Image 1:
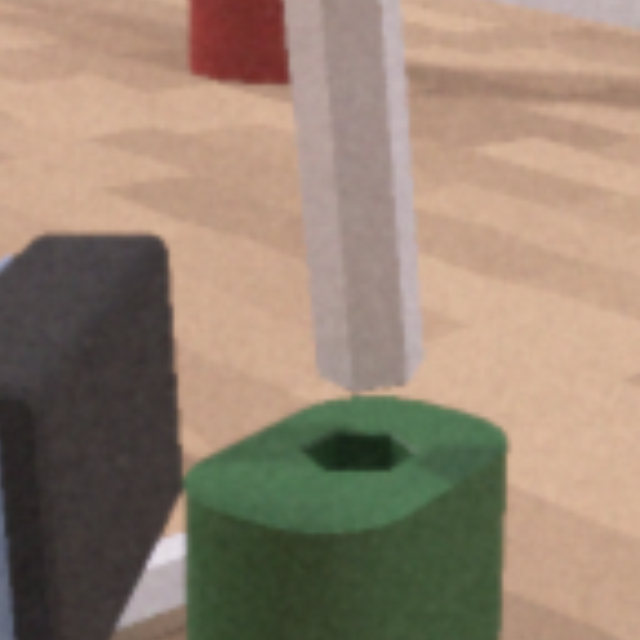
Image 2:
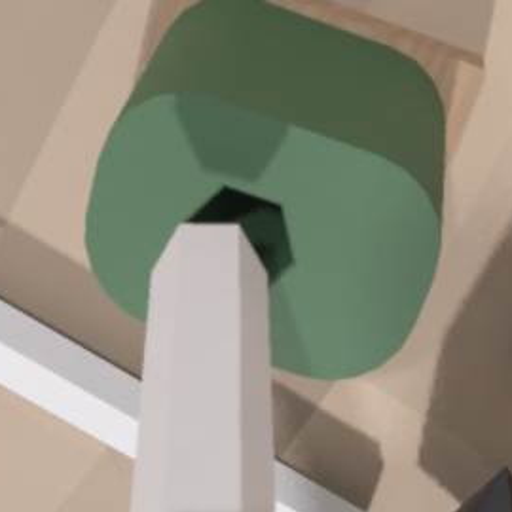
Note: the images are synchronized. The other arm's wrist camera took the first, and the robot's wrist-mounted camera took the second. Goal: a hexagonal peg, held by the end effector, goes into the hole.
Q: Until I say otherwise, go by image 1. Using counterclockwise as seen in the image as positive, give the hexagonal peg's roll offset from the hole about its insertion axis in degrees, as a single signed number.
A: 15
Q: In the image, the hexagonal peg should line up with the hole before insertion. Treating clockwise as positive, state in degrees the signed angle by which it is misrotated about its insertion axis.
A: -15°
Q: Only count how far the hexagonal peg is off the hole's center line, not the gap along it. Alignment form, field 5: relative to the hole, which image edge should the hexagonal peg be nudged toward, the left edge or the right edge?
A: Left edge
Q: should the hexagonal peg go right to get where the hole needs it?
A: no
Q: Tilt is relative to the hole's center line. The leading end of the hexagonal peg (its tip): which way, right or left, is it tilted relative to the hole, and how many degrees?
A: Right, 5°
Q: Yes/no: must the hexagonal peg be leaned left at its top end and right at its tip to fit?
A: no
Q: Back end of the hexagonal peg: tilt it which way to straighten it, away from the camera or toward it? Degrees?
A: Away from the camera, 6°
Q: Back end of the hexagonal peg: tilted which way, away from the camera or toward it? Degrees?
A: Toward the camera, 6°
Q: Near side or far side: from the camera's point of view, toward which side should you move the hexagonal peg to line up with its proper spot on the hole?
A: Near side
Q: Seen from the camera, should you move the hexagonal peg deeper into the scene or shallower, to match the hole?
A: Shallower
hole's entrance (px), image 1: (359, 450)
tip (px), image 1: (371, 370)
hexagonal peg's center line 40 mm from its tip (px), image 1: (344, 27)
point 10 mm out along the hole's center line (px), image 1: (360, 367)
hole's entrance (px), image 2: (238, 243)
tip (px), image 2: (209, 271)
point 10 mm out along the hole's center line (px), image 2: (226, 282)
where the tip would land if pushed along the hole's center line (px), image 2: (220, 237)
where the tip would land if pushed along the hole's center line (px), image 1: (370, 444)
